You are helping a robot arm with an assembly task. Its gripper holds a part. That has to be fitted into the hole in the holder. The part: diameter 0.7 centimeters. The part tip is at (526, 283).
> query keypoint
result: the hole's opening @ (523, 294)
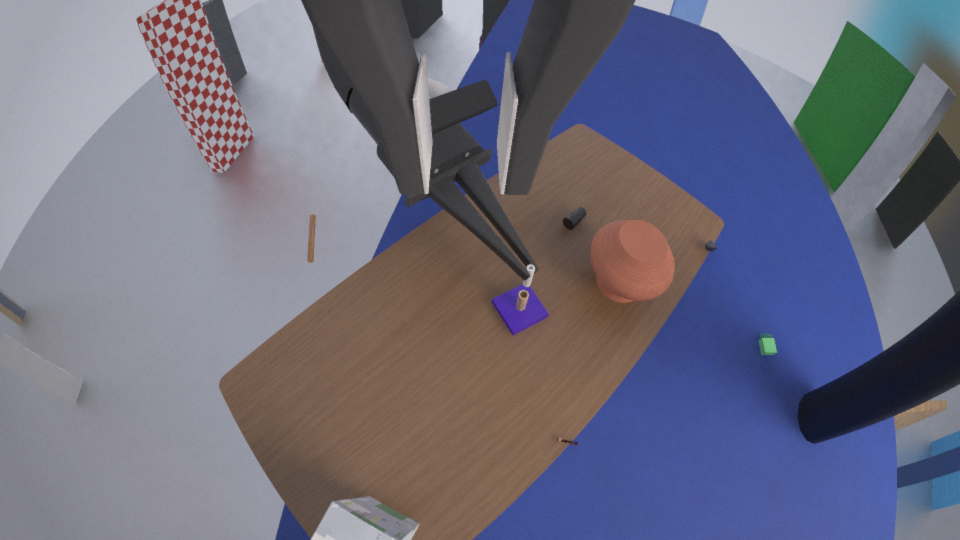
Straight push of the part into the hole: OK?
Yes. It's lined up and straight, so guide it straight in.
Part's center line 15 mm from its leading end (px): (529, 274)
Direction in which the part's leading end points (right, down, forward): [-0.02, 0.53, 0.85]
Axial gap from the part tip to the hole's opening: 20.7 mm
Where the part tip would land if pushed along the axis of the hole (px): (523, 294)
